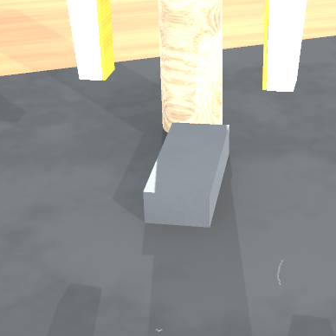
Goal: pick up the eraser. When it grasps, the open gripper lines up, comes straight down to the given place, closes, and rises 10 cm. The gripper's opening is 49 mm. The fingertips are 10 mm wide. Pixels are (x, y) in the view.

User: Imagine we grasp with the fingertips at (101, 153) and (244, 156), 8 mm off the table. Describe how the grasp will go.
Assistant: It's held firmly, and lifts cleanly.
